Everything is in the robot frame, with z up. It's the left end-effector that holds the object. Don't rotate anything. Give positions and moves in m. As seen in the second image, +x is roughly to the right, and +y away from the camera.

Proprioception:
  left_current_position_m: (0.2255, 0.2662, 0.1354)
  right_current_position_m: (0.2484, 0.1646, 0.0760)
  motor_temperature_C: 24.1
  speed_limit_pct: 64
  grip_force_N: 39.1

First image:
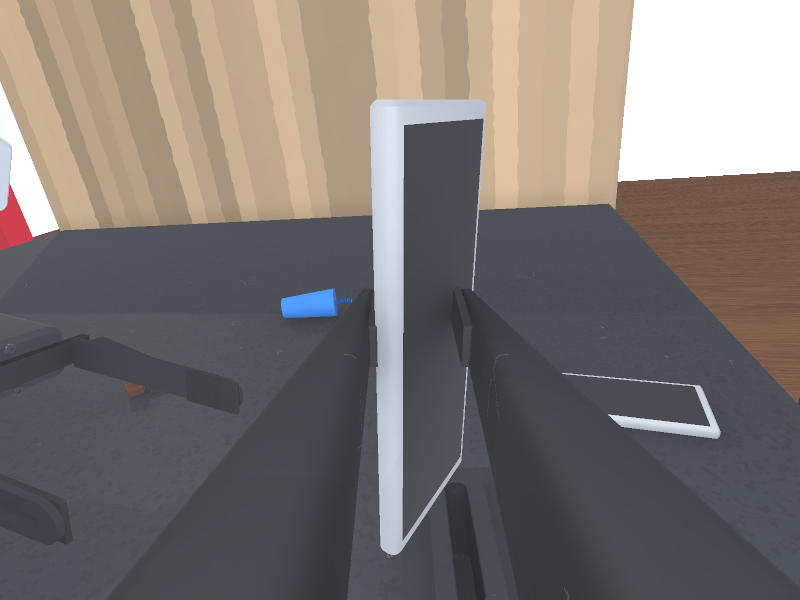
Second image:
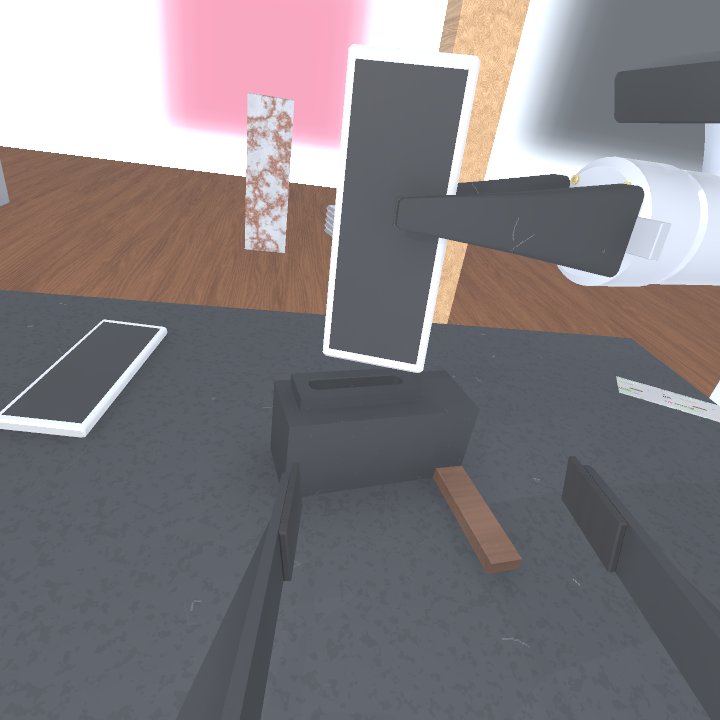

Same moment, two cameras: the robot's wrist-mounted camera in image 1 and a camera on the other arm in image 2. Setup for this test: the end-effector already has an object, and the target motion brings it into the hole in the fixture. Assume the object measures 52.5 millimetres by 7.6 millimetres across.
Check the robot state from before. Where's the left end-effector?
(0.2255, 0.2662, 0.1354)
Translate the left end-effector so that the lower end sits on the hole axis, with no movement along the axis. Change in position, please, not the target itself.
(-0.0052, 0.0122, 0.0000)
